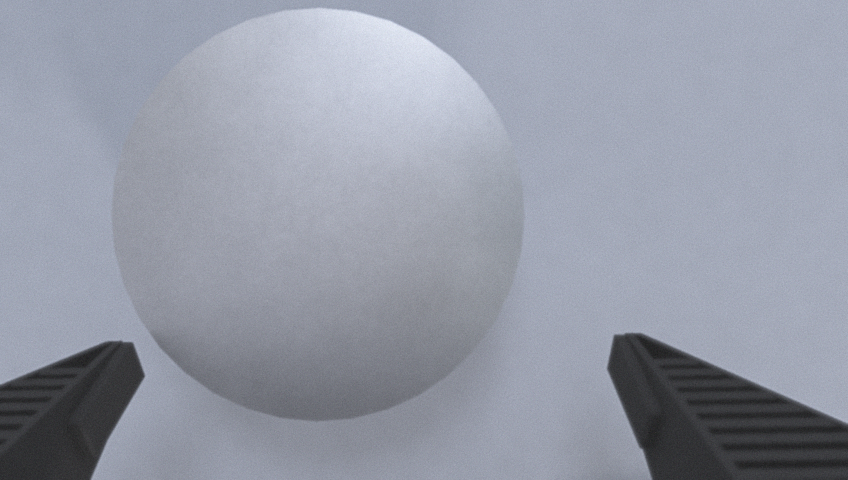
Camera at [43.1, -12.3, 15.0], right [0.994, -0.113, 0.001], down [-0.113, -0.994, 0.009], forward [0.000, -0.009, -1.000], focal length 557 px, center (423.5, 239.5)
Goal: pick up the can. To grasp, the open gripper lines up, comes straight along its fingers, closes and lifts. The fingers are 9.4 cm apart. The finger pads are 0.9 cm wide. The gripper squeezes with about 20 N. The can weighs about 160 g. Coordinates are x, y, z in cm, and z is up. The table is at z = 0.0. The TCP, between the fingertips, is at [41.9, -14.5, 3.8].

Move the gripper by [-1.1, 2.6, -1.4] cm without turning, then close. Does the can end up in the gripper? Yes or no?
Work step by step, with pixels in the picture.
Open fingertips: [109, 236] and [528, 229]
Their height above the table: 2.5 cm
Way in: clear.
The fingers overlap it by 1.5 cm from their tips.
Width at the pads: 8.4 cm
Once gripped, the pads press on it head-on.
Weight: about 160 g
Center of mass: [332, 218]
The pads can hold that.
Answer: Yes

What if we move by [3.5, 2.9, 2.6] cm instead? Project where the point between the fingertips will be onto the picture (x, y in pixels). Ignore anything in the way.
[567, 180]

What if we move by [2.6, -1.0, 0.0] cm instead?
[509, 387]

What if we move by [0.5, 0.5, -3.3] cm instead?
[404, 305]

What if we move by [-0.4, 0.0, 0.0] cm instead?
[356, 356]
